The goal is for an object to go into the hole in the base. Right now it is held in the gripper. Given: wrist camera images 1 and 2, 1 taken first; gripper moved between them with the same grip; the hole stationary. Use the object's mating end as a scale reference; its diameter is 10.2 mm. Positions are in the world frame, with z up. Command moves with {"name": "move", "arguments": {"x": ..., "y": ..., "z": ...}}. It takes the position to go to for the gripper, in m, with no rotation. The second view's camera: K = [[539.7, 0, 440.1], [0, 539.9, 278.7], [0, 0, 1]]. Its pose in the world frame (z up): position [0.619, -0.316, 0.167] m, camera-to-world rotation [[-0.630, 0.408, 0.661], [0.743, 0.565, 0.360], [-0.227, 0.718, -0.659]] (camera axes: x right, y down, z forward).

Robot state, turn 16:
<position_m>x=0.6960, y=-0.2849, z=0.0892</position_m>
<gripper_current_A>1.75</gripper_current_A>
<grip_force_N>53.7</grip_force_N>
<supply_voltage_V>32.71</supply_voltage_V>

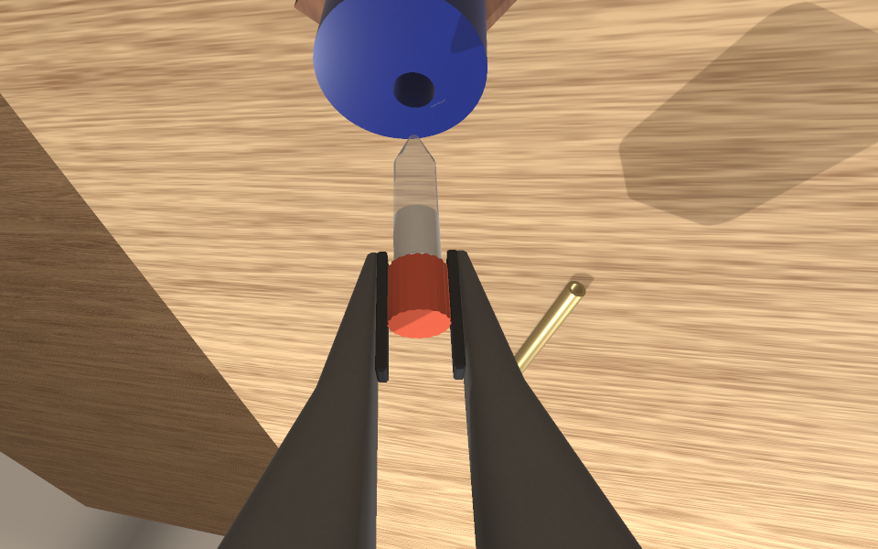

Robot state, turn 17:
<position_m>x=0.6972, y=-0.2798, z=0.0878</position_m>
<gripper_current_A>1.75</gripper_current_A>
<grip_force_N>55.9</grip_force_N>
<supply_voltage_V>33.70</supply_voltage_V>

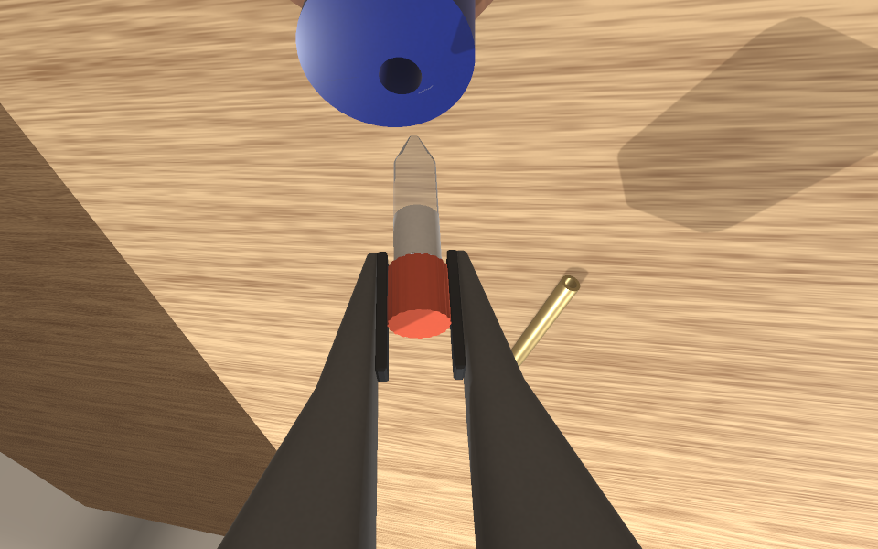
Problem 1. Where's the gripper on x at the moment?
0.6972
